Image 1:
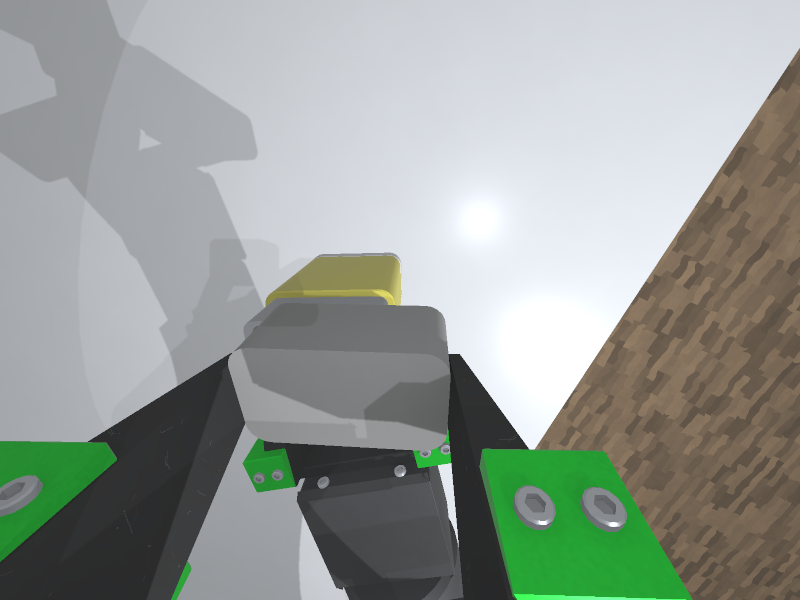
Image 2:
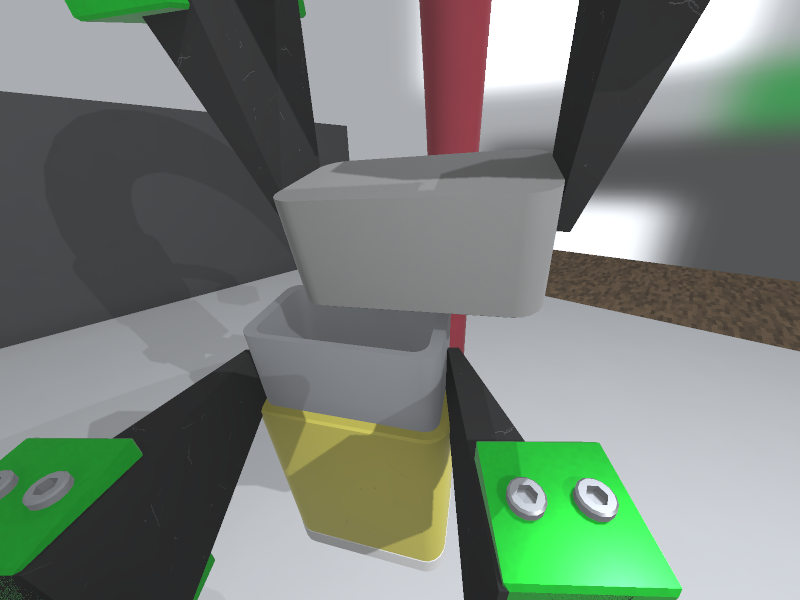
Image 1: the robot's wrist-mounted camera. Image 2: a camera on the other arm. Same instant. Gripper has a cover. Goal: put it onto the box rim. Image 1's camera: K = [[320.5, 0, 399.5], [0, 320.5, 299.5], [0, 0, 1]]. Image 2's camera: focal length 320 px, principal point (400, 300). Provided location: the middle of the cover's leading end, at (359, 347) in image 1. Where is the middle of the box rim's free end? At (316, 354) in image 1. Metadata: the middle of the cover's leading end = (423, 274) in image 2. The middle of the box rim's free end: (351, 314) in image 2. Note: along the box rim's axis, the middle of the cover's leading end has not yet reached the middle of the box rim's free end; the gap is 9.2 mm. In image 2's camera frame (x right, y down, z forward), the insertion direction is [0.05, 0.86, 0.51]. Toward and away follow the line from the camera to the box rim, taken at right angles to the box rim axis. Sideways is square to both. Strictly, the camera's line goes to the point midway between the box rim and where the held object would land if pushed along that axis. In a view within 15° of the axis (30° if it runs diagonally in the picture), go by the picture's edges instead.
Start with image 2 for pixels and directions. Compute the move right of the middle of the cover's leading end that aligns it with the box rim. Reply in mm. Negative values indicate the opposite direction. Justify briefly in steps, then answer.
Leading end at (423, 274), box rim at (351, 314)
Gap along the axis ≈ 9.2 mm
Pushed straight on, it lands at (423, 305)
Its miss has a component of 72.7 px right
Scale that way ≈ 3.82 px/mm
Offset = 72.7 / 3.82 = 19.0 mm
Answer: -19.0
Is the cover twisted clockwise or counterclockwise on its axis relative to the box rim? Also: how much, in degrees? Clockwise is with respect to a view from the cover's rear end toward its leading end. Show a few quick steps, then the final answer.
Across its leading end, its midline runs from (326, 270) to (539, 277)
Matched to the box rim, that would run from (325, 271) to (539, 276)
So it's rolled about 1° clockwise
Answer: 1 degree clockwise
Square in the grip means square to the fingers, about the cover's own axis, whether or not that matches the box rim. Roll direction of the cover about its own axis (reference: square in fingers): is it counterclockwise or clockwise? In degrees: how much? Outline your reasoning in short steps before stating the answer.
Across its leading end, its midline runs from (326, 270) to (539, 277)
Square in the fingers, that would run from (326, 270) to (539, 277)
So it's rolled about 0°
Answer: 0 degrees
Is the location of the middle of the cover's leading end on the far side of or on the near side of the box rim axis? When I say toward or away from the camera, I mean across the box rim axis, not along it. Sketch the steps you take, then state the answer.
Image 2: leading end at (423, 274), box rim at (351, 314)
Image 1: leading end at (359, 347), box rim at (316, 354)
Let g be the gap along the axis, d the offset away from image 2's camera, and s the offset to the right in image 2
s ≈ 19.0 mm
In image 2 it looks 7.4 mm out along the axis: 0.85 g + 0.53 d - 0.07 s = 7.4
In image 1 it looks -7.9 mm out along the axis: 0.56 g - 0.54 d - 0.63 s = -7.9
Solving: g = 9.1 mm, d = 1.9 mm
Answer: far side
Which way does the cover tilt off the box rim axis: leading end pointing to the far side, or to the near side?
far side
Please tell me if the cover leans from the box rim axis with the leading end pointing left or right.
right
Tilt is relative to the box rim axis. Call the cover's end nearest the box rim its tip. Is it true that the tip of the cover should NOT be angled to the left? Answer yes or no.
no
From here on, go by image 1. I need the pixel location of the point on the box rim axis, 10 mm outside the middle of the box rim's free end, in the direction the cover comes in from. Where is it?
(307, 369)
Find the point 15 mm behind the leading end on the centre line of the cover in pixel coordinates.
(348, 378)
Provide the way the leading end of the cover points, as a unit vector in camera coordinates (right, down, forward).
[0.08, -0.43, 0.90]
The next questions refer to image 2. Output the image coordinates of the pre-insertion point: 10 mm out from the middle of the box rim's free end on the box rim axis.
(346, 280)
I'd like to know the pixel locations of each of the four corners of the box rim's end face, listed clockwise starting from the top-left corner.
(235, 334), (292, 283), (452, 296), (439, 360)
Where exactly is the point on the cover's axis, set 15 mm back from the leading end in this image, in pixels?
(418, 216)
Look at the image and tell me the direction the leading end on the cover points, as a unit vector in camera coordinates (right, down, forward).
[0.11, 0.81, 0.57]
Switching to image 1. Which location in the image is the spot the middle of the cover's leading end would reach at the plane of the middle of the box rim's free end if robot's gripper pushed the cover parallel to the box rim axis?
(363, 334)
